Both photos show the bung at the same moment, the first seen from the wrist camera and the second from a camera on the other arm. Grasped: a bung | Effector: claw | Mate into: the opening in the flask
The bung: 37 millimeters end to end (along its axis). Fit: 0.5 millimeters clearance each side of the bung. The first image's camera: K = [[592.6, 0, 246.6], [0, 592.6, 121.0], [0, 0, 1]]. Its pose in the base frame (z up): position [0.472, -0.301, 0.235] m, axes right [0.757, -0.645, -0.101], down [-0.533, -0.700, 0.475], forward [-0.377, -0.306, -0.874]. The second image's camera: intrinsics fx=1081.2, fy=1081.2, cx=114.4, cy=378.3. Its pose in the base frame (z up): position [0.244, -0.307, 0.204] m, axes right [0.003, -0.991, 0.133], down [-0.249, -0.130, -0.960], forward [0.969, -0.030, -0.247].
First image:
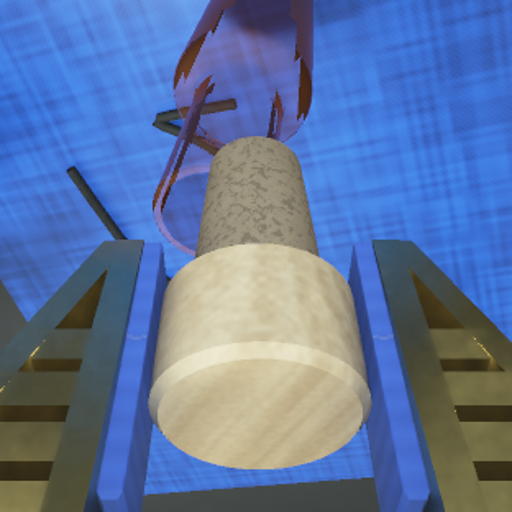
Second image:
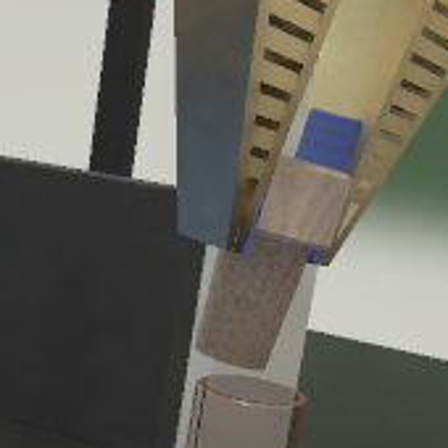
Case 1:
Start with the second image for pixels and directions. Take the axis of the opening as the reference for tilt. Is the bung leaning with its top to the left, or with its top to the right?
Top to the right
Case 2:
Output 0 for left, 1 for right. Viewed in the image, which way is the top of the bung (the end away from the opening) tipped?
1
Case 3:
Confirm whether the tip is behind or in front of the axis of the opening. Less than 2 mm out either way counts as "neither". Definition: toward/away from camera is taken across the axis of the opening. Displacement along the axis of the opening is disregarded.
behind
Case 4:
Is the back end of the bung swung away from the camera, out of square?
Yes
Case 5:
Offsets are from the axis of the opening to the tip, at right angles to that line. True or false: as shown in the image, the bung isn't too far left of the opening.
False
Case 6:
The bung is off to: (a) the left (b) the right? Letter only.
a
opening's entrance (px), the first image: [211, 215]
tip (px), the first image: [255, 173]
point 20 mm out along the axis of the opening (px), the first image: [187, 308]
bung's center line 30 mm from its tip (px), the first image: [258, 353]
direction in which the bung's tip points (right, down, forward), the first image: [0.00, -0.57, 0.82]
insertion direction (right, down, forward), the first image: [0.10, -0.48, 0.87]
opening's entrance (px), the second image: [251, 389]
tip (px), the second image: [229, 357]
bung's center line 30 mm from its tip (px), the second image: [280, 197]
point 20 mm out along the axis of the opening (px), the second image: [271, 275]
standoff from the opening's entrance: 2.5 mm
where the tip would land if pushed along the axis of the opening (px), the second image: [227, 370]
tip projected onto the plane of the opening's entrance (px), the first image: [256, 164]
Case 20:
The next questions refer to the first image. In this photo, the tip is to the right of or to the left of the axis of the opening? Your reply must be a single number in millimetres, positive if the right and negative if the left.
5.3
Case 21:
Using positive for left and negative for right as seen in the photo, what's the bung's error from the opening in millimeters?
-5.3 mm
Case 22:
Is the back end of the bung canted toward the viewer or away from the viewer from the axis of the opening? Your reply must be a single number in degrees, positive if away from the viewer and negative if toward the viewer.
5.0
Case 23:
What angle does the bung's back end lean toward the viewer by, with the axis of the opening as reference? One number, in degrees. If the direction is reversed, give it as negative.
-5.0
